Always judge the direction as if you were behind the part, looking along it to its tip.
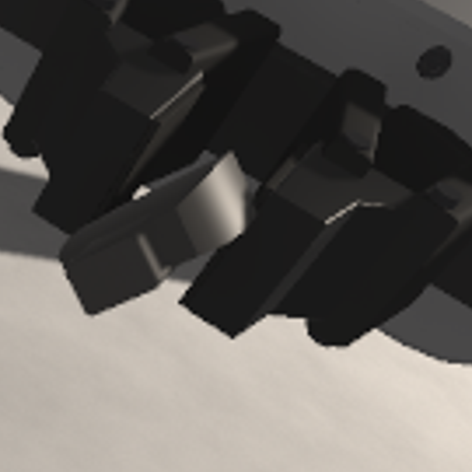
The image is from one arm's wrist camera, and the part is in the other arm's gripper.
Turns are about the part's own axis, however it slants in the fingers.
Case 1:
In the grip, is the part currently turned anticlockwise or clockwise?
anticlockwise
